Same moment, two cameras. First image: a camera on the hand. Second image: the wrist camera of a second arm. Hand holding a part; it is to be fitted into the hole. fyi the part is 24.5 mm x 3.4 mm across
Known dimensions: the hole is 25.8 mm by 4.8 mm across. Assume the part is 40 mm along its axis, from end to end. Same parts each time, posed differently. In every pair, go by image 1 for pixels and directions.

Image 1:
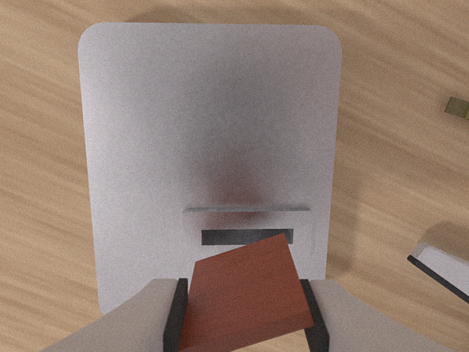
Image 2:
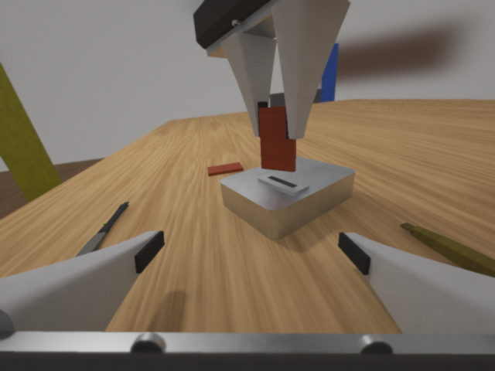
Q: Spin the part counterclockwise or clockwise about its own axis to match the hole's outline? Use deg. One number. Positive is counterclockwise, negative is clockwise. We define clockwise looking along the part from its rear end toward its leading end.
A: -19

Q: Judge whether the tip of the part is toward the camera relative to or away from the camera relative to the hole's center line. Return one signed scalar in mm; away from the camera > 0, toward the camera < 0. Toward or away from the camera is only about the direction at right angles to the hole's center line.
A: 0

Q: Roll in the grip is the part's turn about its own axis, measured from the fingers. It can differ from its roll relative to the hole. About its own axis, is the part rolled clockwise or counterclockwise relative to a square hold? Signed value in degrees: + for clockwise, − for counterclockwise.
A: -19

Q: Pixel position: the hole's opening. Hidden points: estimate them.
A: (247, 236)

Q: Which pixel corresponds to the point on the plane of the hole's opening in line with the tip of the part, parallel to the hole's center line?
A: (239, 239)

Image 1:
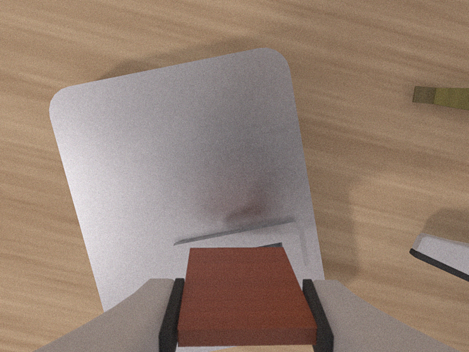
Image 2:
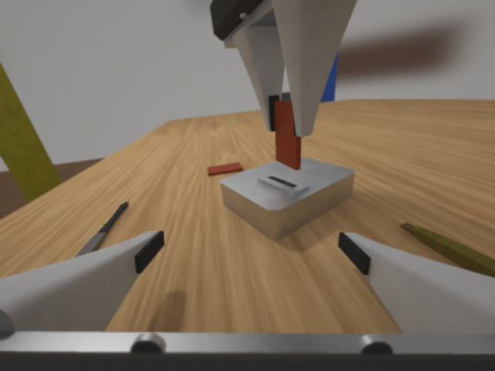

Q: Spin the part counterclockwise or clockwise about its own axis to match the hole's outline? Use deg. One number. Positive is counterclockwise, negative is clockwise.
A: +12

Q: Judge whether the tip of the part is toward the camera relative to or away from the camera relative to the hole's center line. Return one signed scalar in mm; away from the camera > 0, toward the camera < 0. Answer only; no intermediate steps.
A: -6

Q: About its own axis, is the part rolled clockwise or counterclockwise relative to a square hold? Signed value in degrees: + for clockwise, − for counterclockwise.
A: 0

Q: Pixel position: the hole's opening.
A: (239, 258)

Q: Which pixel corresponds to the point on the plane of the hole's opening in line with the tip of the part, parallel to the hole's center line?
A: (235, 239)
